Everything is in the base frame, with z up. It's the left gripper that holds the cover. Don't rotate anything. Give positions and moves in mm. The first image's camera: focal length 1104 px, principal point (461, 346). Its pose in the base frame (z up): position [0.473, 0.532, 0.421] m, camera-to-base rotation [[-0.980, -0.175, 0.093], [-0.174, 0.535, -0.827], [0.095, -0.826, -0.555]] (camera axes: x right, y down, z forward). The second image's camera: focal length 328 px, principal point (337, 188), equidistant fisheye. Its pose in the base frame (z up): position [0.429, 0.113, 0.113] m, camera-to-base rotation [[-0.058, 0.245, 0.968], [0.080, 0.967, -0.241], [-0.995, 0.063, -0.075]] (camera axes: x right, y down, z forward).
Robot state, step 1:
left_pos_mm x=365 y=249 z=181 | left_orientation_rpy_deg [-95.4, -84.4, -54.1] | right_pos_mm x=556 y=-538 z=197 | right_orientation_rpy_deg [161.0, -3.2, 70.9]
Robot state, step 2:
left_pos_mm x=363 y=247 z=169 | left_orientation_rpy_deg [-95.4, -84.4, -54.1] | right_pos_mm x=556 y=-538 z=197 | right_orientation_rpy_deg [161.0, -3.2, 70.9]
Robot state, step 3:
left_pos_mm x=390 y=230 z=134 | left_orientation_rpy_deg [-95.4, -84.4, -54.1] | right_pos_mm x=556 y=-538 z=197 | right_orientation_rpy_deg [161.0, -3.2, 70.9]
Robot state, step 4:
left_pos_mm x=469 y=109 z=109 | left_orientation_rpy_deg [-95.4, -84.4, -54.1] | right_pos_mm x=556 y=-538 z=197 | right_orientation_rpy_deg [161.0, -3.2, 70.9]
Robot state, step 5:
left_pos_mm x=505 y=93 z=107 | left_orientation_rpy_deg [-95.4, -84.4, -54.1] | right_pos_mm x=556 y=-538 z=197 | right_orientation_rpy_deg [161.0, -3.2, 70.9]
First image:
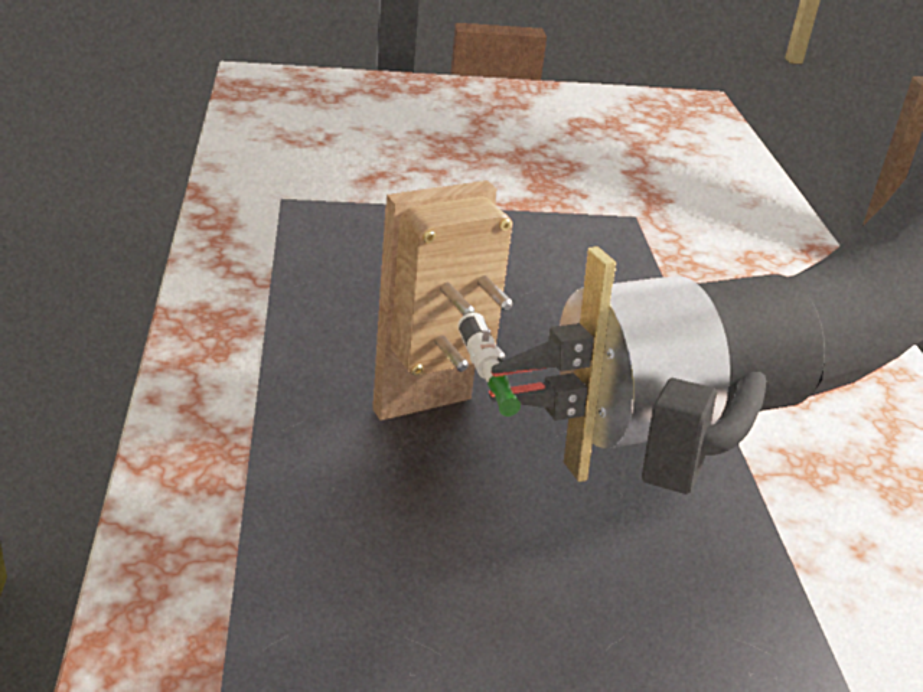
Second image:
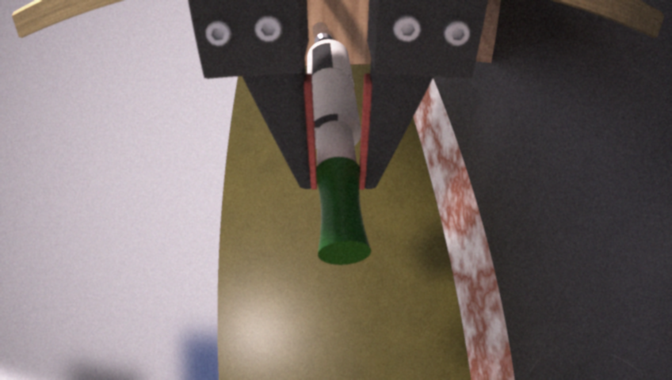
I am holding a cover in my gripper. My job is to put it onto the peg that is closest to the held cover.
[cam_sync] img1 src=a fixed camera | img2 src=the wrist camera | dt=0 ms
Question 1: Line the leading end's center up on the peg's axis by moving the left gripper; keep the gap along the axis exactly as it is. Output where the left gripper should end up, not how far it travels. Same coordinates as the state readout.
x=502 y=91 z=108

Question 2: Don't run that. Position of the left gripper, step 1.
x=365 y=249 z=181
